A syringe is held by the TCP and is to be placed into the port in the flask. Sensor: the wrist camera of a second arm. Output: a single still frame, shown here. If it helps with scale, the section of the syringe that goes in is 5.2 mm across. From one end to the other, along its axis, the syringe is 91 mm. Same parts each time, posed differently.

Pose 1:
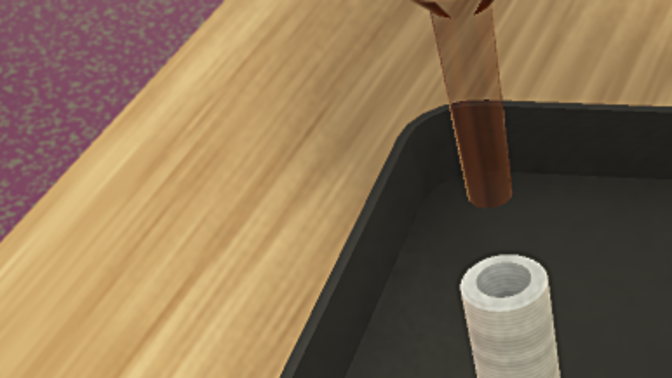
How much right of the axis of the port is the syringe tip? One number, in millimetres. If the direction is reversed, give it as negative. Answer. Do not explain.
0.0
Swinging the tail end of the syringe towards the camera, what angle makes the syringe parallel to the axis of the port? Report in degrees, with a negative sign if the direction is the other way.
0
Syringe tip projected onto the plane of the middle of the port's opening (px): [503, 279]

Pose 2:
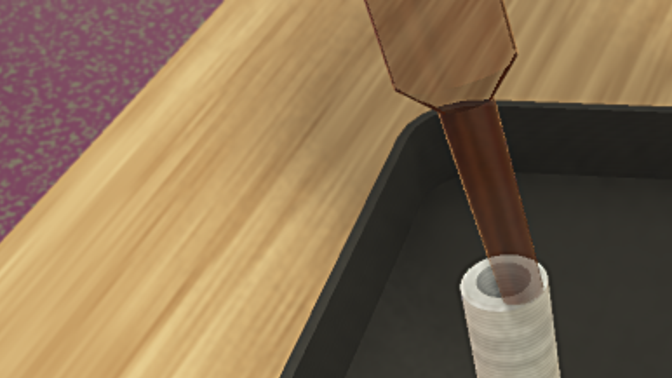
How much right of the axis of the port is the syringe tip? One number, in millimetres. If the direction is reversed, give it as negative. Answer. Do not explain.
1.7
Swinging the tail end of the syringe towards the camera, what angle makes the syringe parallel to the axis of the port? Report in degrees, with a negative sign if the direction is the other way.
15
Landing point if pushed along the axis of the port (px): [525, 305]

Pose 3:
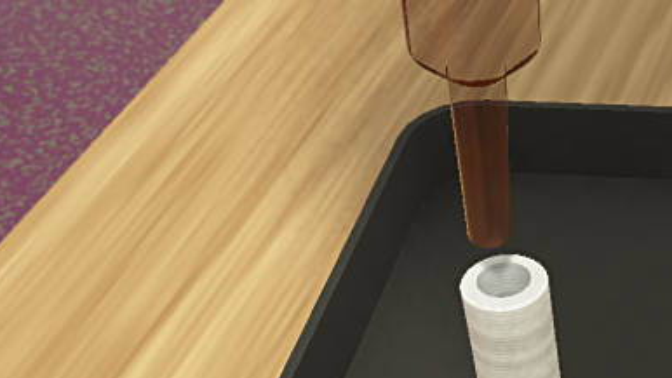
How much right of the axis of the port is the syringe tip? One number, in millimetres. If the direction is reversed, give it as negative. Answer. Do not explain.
-0.7
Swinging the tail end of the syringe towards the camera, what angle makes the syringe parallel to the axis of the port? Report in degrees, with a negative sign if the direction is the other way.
-7
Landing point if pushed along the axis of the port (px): [494, 267]

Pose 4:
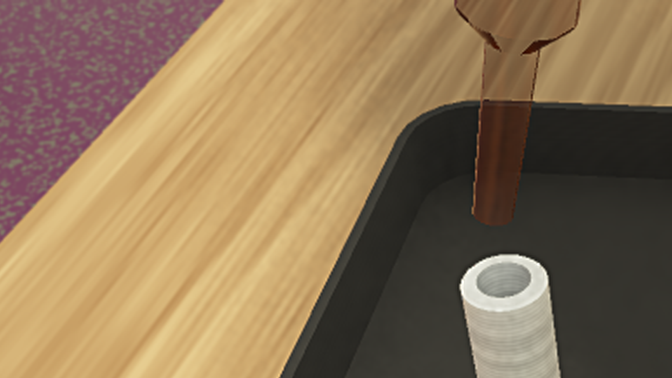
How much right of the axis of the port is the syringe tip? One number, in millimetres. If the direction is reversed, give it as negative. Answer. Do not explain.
0.0
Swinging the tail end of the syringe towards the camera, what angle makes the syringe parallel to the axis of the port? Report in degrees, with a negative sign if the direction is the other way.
1
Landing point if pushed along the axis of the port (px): [495, 230]

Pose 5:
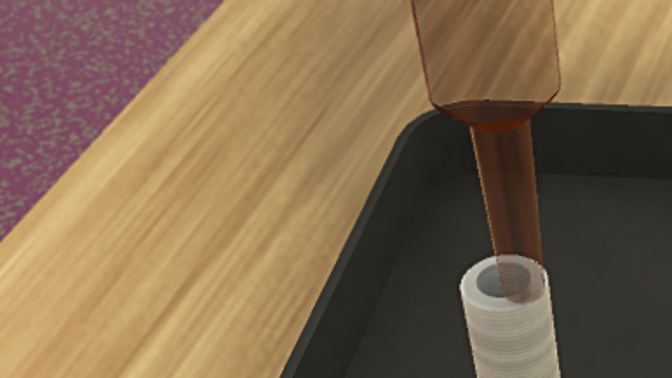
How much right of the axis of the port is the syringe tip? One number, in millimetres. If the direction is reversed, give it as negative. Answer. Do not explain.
1.8
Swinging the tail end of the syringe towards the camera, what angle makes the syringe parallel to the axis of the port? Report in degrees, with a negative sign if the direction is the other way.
0
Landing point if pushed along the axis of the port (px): [525, 300]

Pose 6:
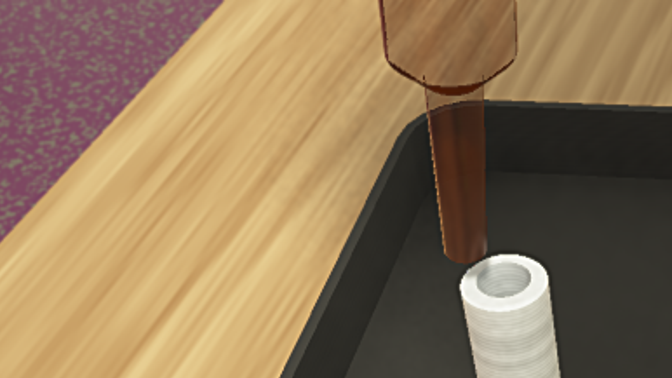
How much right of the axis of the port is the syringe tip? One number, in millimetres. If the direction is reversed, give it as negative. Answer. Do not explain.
-3.2
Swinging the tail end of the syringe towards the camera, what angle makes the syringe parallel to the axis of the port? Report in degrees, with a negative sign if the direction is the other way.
-3
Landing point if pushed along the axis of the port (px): [470, 274]

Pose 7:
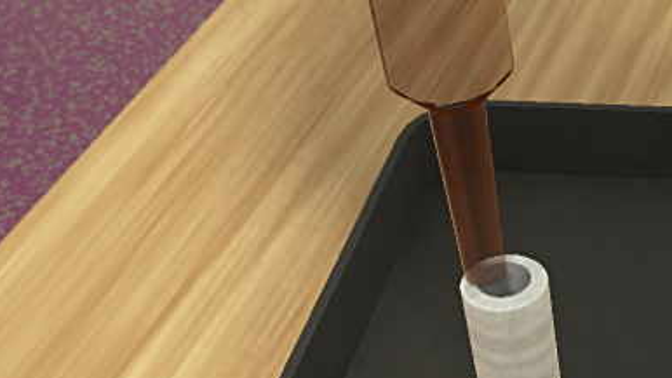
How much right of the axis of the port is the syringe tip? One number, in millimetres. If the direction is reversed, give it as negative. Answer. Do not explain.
-1.7
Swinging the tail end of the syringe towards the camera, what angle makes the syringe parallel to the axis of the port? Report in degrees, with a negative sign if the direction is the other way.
2
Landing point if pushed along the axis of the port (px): [486, 276]

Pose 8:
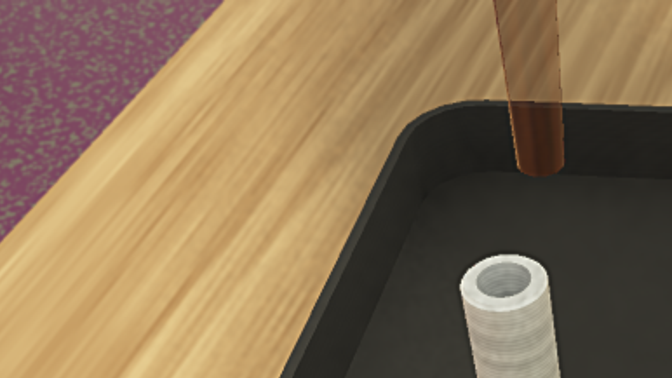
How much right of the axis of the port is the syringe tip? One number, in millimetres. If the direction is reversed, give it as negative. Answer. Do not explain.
5.0
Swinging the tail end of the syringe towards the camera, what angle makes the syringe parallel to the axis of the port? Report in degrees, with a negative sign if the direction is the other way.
-2
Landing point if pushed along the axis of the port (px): [557, 303]
